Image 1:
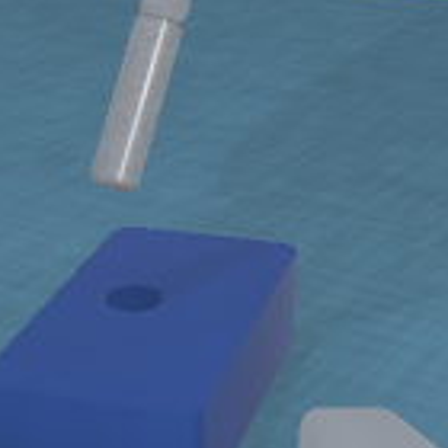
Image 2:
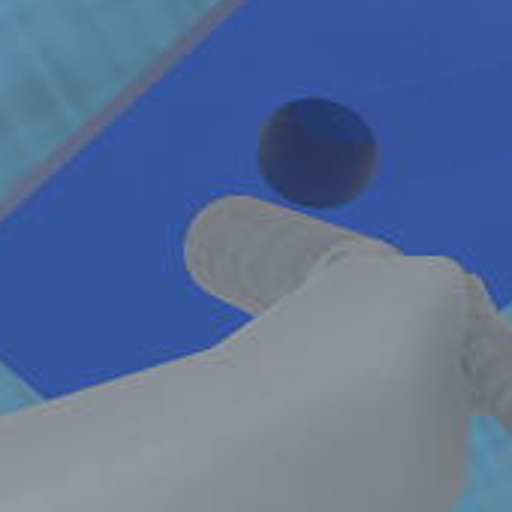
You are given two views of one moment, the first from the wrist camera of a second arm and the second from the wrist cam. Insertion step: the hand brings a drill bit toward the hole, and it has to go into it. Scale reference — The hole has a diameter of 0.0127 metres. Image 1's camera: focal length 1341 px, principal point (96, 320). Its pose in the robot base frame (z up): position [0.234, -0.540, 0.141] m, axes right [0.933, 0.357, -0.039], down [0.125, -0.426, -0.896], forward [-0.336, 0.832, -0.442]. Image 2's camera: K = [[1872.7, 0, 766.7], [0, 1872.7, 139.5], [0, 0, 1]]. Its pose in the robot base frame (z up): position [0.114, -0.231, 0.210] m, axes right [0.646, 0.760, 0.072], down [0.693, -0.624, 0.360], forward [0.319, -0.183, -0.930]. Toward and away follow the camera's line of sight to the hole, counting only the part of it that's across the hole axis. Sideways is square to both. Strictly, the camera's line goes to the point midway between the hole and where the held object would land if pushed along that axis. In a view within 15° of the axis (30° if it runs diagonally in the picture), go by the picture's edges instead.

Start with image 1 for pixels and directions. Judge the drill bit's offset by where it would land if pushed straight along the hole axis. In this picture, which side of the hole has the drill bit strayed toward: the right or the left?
It has strayed toward the left.
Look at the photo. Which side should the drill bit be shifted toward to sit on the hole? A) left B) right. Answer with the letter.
B
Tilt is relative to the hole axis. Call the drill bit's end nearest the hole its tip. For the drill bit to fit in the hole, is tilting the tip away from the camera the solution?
Yes
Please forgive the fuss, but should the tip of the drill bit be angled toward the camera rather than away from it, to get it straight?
No
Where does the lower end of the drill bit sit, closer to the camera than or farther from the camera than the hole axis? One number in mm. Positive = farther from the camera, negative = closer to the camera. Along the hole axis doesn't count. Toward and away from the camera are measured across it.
-1.2
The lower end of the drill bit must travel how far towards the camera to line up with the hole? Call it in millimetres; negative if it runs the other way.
-1.2
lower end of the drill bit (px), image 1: (112, 186)
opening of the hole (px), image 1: (134, 297)
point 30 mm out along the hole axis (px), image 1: (130, 160)
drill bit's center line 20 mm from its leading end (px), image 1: (140, 89)
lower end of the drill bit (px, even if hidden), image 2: (233, 245)
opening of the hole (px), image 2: (316, 154)
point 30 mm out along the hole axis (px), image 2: (266, 274)
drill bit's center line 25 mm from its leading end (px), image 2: (324, 284)
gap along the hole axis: 25.1 mm
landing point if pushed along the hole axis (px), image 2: (279, 148)
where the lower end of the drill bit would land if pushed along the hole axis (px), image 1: (116, 301)
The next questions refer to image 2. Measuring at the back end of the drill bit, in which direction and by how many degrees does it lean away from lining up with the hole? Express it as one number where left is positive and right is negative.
-19°
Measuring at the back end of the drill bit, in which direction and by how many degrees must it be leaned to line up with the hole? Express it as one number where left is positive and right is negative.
+19°
